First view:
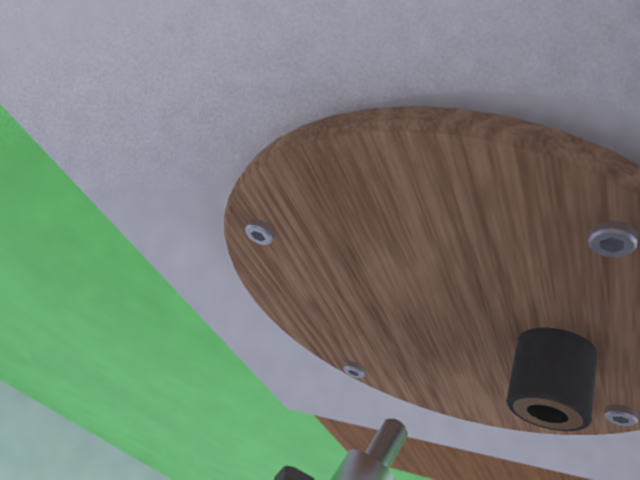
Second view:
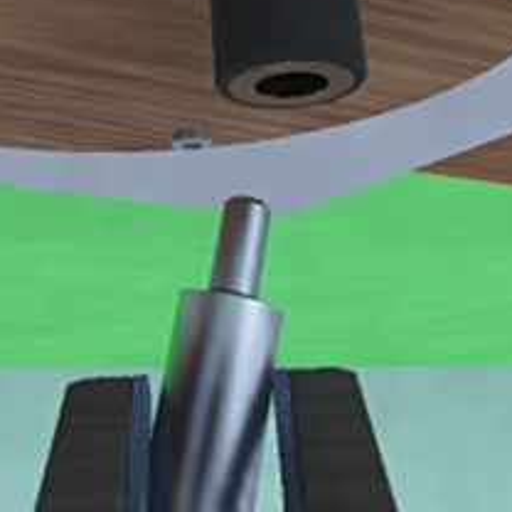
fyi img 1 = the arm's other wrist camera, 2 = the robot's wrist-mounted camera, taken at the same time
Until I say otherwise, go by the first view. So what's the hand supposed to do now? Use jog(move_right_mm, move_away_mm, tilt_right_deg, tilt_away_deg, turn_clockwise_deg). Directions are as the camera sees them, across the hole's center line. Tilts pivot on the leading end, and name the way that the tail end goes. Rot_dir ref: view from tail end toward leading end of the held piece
jog(24.4, -25.4, 11, 9, 0)
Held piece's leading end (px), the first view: (397,424)
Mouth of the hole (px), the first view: (547,413)
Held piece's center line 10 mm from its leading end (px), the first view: (374,465)
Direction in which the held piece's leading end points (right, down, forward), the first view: [0.55, -0.60, 0.58]
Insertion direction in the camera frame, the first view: [0.36, -0.75, 0.55]
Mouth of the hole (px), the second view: (291,84)
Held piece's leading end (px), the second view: (248,200)
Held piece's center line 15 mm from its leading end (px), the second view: (224,342)
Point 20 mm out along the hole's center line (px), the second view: (319,351)
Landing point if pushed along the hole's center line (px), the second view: (248,194)
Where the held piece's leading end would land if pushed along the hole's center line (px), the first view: (398,421)
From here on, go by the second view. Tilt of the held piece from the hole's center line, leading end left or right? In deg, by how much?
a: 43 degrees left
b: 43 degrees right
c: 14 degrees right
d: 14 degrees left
c
